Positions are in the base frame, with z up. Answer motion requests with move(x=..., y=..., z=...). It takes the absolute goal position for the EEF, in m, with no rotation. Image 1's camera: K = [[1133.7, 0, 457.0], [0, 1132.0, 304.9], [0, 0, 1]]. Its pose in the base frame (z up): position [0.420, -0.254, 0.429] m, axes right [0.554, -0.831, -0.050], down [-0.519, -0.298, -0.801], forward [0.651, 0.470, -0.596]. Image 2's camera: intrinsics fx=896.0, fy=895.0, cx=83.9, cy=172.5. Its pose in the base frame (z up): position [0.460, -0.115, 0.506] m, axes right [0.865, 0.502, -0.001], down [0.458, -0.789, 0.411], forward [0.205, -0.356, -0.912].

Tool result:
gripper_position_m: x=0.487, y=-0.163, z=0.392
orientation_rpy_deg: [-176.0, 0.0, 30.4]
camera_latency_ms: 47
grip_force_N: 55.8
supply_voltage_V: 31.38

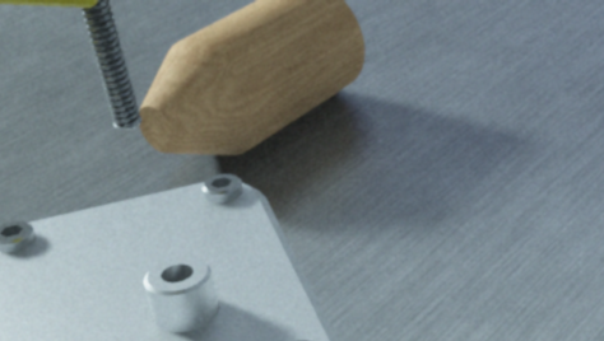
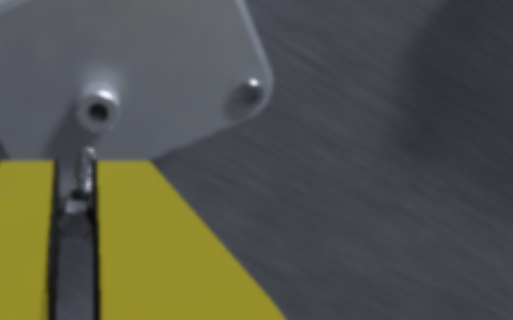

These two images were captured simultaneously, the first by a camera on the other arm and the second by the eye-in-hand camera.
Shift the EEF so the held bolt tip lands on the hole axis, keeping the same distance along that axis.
move(x=0.489, y=-0.162, z=0.392)
